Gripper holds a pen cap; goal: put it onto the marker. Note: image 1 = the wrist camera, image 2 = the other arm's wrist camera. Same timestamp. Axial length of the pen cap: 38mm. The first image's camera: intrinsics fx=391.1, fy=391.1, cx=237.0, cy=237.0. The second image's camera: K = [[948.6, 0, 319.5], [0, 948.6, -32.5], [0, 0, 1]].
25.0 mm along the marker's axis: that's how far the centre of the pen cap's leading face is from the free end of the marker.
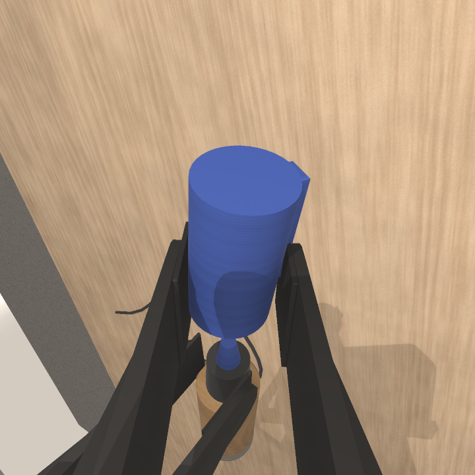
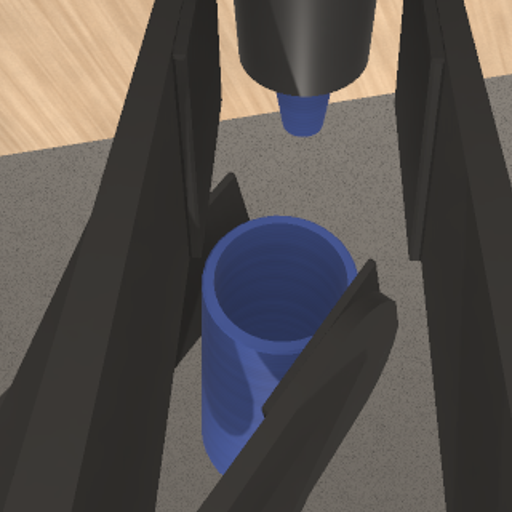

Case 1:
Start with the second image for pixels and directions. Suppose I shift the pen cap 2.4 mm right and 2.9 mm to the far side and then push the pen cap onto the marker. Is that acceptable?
Not yet. Tilt the pen cap's tail end 3.2° right and 2.6° to the near side, pivoting on its leading end. Then make that move, and guide it straight on.

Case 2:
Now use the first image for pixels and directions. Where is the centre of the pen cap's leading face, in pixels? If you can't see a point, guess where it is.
[229, 303]

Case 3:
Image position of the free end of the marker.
[228, 341]

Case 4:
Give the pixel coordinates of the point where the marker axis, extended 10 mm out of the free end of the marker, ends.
[228, 323]

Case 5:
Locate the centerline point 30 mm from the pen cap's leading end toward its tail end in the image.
[241, 211]

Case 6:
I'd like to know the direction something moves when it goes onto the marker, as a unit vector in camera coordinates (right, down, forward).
[-0.02, 0.70, 0.71]

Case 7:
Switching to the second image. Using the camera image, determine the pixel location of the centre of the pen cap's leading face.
[281, 279]

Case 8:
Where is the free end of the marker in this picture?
[302, 122]

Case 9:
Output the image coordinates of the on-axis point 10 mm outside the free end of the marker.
[301, 181]

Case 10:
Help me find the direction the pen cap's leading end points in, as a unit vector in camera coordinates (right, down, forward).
[0.08, -0.78, -0.62]

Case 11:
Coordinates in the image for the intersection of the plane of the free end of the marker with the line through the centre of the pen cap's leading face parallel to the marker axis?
[281, 141]

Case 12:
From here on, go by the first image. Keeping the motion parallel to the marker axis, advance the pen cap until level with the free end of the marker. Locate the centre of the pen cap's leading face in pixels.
[228, 353]
